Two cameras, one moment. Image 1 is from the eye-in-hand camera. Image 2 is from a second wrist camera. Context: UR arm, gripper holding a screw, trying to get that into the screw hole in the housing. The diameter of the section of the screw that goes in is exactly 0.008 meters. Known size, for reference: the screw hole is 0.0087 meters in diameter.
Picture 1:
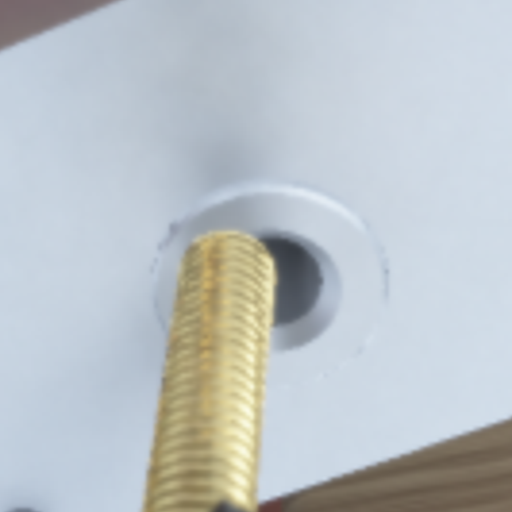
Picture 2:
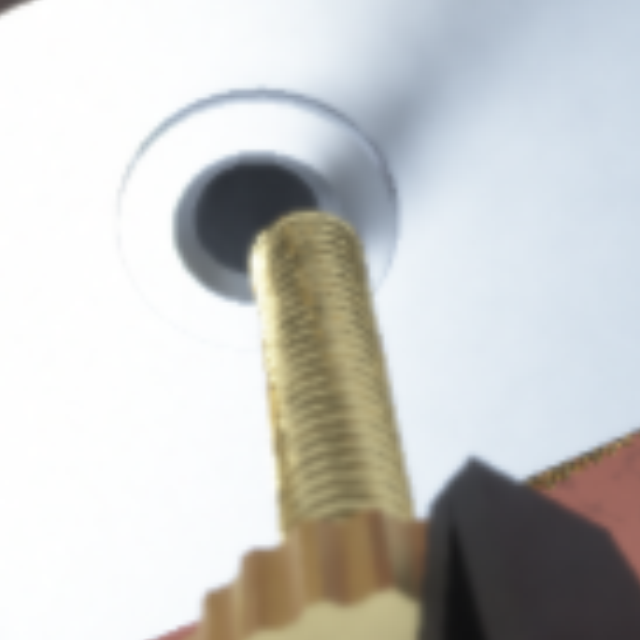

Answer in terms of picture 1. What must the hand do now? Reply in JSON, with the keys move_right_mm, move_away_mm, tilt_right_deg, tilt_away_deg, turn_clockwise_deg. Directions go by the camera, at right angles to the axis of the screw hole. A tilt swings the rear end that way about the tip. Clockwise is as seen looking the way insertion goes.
{"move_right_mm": 3.5, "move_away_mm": 2.3, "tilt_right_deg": 2, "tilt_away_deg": -2, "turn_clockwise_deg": 0}
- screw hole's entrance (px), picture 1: (269, 292)
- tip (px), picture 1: (227, 269)
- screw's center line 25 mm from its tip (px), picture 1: (204, 460)
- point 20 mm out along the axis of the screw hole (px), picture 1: (268, 435)
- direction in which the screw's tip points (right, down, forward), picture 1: [0.09, -0.56, 0.82]
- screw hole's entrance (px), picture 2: (257, 229)
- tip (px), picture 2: (309, 260)
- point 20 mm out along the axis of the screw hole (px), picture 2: (257, 380)
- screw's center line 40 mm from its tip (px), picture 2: (356, 590)
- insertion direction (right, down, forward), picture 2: [-0.05, -0.46, 0.89]
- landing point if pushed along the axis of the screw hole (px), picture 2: (309, 258)
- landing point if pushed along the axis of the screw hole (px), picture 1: (227, 267)

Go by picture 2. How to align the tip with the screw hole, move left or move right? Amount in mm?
left, 4 mm

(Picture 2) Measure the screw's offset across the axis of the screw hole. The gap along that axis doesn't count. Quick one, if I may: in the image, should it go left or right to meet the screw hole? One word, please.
left
